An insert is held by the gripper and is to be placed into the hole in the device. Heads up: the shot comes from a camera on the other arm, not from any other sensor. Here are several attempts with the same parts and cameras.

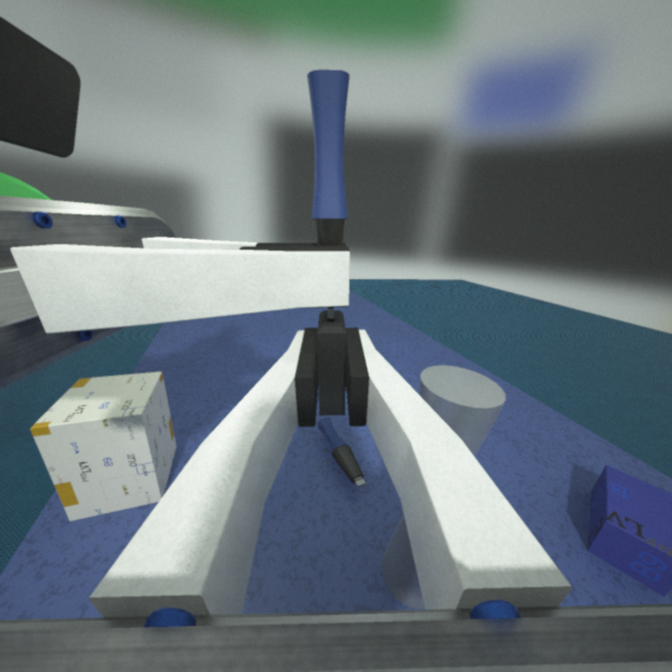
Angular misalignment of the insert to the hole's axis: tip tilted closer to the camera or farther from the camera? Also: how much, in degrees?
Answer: 0.0°
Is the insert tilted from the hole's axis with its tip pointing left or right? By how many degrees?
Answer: 0.0°
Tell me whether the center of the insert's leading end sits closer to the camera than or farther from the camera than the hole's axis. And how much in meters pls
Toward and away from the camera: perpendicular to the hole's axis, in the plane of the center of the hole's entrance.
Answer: 0.0000 m
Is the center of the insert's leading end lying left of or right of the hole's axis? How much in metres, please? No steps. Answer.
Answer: 0.0000 m
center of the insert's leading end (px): (330, 316)
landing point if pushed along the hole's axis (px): (330, 319)

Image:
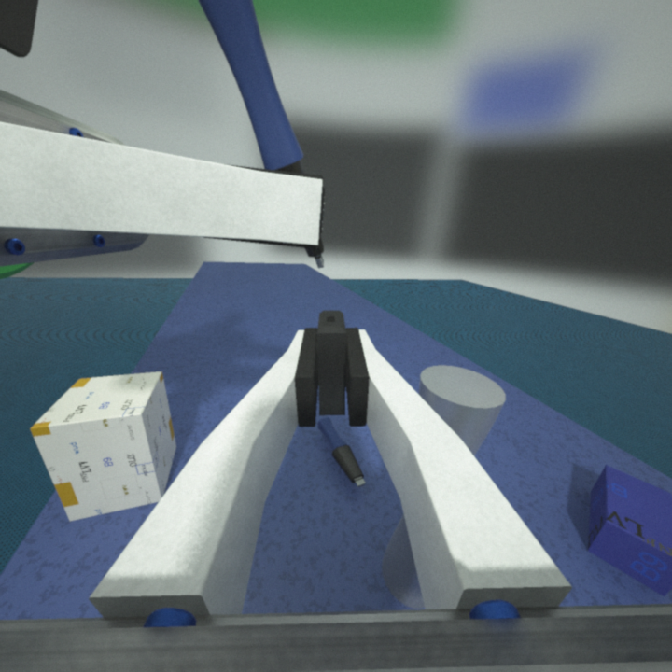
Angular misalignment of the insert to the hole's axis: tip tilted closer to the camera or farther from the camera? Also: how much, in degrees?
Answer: farther, 18.7°
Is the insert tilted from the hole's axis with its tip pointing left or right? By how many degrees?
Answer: right, 17.0°
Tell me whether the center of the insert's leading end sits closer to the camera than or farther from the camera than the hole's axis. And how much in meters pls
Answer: farther, 0.0070 m
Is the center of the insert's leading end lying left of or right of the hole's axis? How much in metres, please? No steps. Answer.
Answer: left, 0.0037 m
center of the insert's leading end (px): (321, 264)
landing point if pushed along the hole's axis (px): (322, 314)

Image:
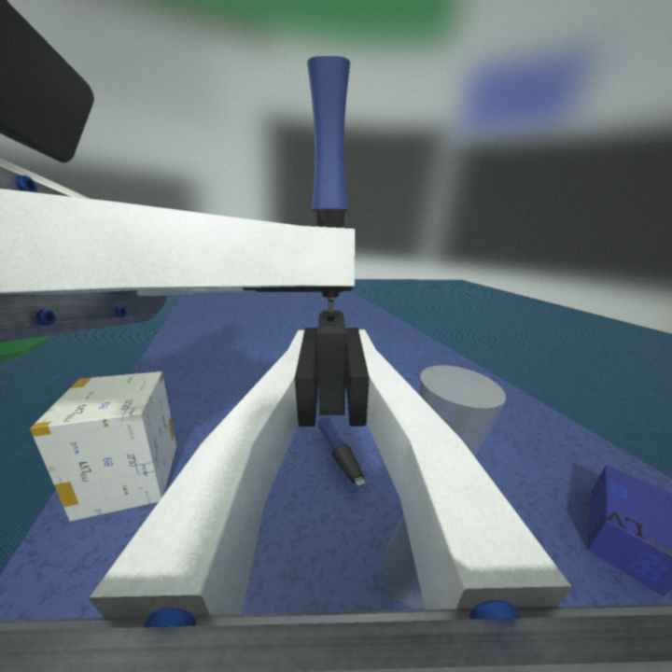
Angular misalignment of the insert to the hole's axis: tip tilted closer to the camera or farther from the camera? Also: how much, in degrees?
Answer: 0.0°
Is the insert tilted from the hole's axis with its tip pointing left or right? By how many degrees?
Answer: left, 0.1°
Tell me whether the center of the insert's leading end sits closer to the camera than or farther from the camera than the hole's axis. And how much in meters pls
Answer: closer, 0.0001 m
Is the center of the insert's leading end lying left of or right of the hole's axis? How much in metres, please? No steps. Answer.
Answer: 0.0000 m
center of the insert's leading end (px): (330, 309)
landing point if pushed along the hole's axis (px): (330, 319)

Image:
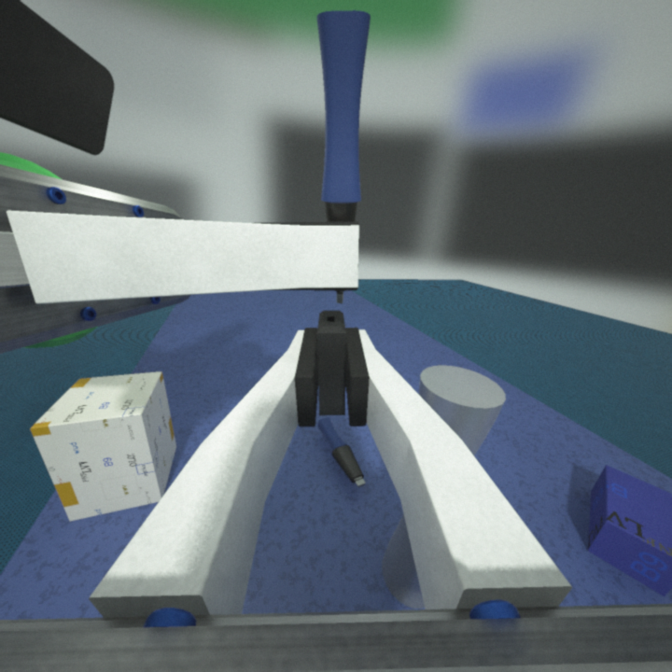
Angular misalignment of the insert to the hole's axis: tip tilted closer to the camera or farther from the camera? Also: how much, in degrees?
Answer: farther, 12.9°
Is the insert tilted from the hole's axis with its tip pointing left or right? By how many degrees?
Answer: left, 0.3°
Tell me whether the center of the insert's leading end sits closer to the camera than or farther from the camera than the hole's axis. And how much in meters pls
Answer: farther, 0.0002 m
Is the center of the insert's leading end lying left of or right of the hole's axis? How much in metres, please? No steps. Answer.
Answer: right, 0.0040 m
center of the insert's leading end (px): (340, 299)
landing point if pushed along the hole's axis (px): (340, 318)

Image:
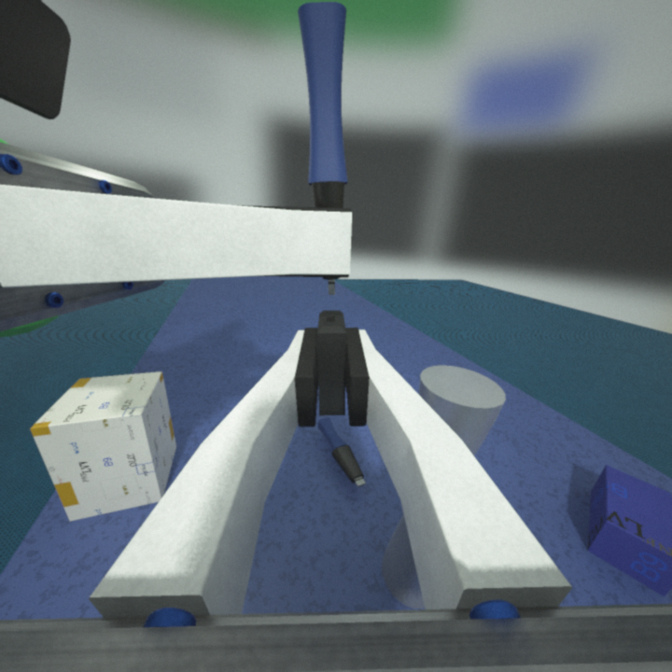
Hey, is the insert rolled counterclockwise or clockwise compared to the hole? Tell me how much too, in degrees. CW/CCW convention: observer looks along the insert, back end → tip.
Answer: 0.0°
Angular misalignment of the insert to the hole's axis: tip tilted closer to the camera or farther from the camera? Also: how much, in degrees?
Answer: farther, 2.8°
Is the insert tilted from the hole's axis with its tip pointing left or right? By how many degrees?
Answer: right, 1.5°
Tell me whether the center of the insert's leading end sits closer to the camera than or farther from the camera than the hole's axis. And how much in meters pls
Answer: closer, 0.0032 m
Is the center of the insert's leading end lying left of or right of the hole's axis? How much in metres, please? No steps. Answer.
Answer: right, 0.0005 m
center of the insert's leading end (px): (331, 292)
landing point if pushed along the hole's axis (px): (332, 321)

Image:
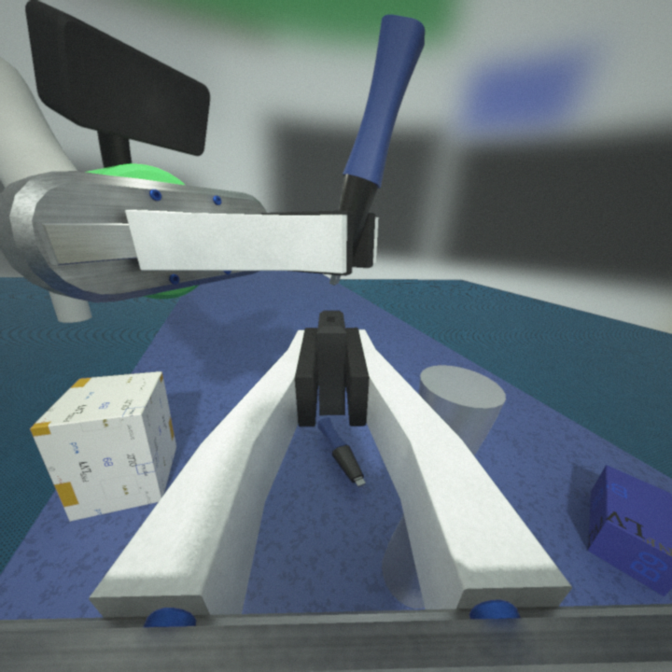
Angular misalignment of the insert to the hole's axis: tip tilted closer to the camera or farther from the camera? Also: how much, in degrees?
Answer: farther, 2.4°
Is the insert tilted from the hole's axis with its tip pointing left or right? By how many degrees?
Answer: left, 15.7°
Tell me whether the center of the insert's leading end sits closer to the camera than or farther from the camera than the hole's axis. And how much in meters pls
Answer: farther, 0.0016 m
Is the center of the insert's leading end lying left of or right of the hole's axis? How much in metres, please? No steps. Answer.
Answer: right, 0.0014 m
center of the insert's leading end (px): (333, 283)
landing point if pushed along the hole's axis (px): (334, 317)

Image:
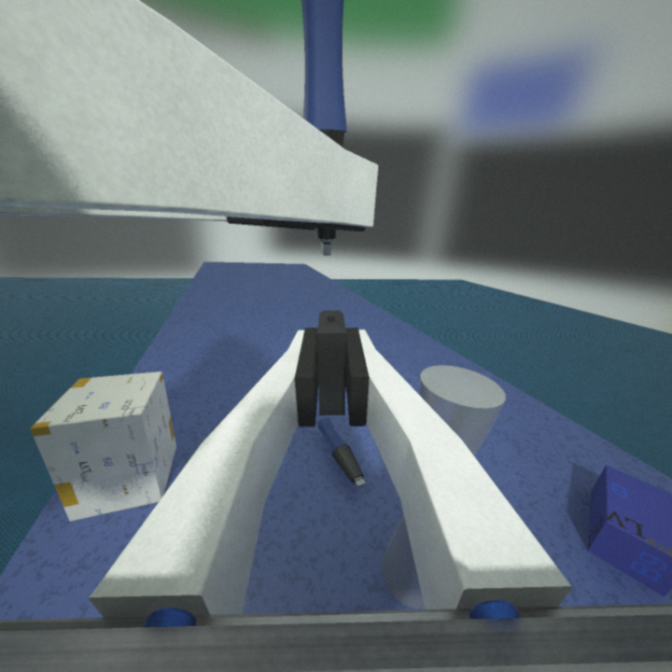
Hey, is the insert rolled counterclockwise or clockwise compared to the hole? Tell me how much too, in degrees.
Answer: counterclockwise, 13.0°
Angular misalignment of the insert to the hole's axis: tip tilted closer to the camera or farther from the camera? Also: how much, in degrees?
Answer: farther, 10.2°
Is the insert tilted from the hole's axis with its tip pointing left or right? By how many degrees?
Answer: left, 0.2°
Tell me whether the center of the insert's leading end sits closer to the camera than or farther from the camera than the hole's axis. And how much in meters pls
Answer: farther, 0.0003 m
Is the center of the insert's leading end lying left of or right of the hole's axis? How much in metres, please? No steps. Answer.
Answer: left, 0.0018 m
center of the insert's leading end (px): (325, 253)
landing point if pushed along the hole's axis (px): (326, 318)

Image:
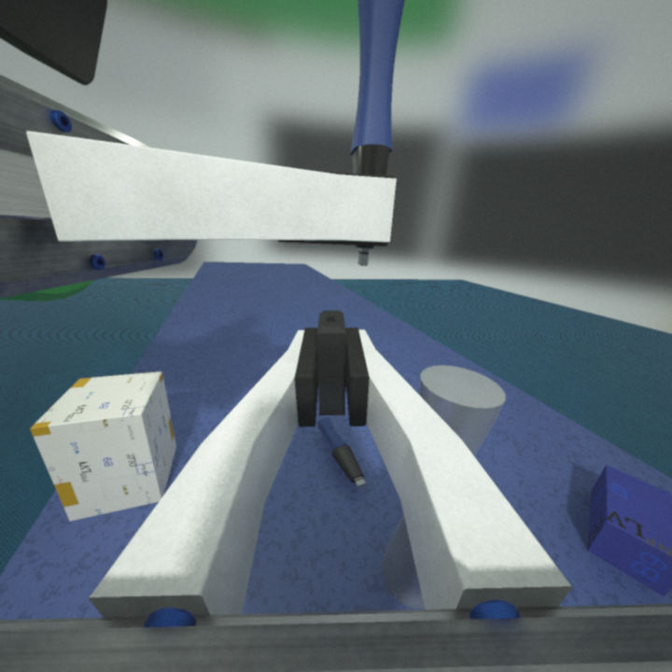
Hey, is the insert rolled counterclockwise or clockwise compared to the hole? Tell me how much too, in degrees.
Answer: counterclockwise, 6.8°
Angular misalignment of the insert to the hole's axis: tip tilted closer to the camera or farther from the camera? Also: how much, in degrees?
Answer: closer, 1.7°
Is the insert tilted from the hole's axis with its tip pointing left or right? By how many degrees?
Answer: left, 2.3°
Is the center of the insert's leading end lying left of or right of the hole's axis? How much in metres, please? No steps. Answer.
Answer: right, 0.0128 m
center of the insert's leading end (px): (362, 265)
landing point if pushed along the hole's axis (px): (360, 319)
